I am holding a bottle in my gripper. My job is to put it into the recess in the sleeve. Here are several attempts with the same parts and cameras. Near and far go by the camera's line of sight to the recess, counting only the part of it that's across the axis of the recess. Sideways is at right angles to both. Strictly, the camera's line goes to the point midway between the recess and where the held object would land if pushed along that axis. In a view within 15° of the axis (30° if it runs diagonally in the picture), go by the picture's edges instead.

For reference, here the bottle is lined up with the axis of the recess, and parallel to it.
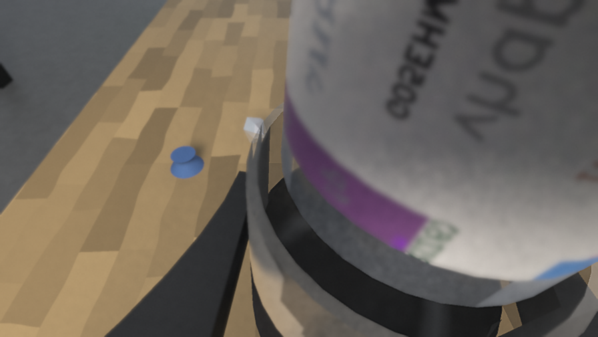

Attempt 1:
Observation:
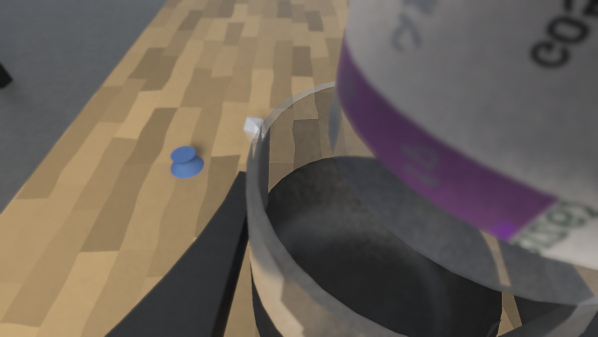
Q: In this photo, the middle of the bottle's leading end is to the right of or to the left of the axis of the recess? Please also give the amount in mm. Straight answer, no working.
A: right, 6.9 mm

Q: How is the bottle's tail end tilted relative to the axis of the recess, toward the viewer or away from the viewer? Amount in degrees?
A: toward, 1°
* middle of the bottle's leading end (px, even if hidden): (475, 150)

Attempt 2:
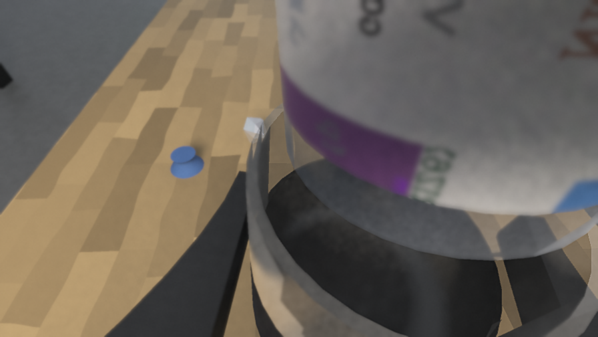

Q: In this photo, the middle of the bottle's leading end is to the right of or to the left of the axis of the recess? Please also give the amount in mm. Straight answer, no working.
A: left, 0.9 mm

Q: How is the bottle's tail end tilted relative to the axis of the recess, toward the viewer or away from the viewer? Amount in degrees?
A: away, 1°
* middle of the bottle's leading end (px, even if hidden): (424, 140)

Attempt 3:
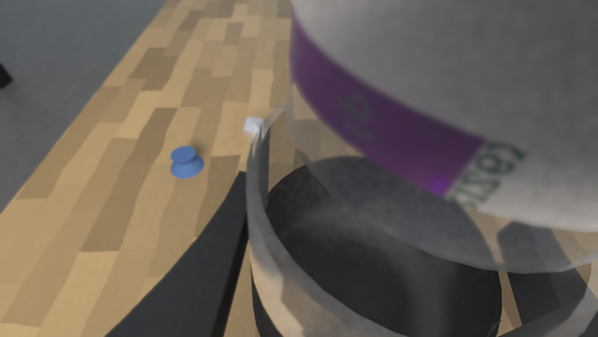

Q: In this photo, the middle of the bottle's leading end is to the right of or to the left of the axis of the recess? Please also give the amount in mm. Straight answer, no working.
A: 0.0 mm

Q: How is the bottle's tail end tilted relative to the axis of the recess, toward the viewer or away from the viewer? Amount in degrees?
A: 0°
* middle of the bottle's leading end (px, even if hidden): (437, 128)

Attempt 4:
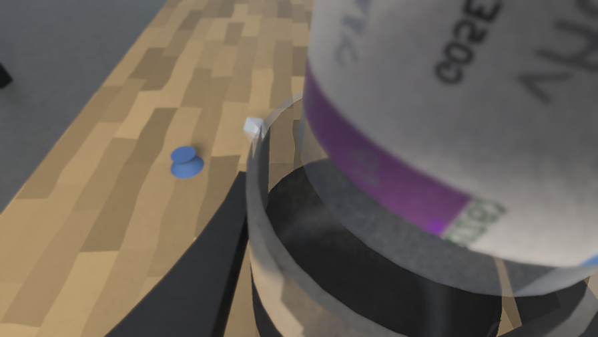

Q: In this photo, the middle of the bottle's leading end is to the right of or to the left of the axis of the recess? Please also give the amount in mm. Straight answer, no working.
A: right, 2.1 mm

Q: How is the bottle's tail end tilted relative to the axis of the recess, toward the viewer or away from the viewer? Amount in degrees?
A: 0°
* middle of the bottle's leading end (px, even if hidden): (436, 155)

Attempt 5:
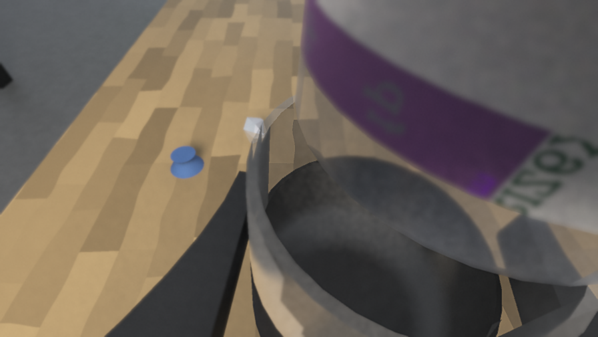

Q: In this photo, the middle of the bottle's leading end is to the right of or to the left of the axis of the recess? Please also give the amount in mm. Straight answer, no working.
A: right, 2.5 mm

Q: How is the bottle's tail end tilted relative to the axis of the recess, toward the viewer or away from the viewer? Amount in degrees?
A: 0°
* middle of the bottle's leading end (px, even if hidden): (458, 124)

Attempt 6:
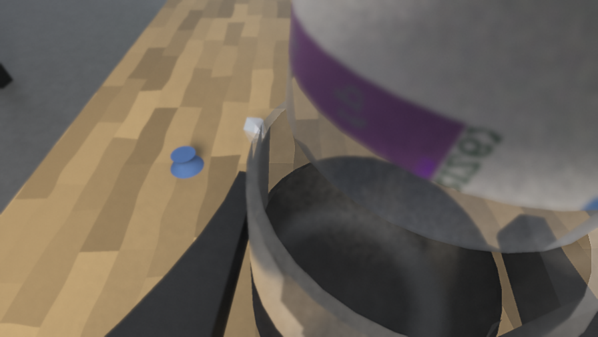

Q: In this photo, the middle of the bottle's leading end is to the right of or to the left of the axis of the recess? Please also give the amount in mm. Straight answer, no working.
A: left, 1.5 mm

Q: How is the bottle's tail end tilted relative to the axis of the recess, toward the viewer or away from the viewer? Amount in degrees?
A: 0°
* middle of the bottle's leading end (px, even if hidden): (431, 120)

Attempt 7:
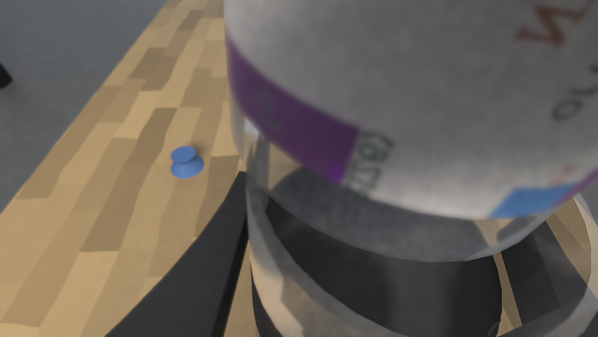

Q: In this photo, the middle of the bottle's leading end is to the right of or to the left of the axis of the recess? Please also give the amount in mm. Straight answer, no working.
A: left, 8.5 mm

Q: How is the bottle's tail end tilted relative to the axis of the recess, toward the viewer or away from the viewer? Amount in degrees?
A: away, 3°
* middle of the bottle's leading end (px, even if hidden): (379, 130)
